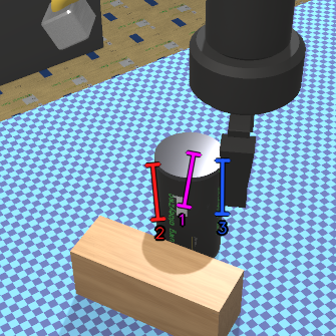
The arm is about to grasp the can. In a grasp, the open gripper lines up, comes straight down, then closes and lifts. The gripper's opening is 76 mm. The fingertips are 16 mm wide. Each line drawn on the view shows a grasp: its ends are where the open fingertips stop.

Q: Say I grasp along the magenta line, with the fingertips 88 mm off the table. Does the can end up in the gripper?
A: Yes.
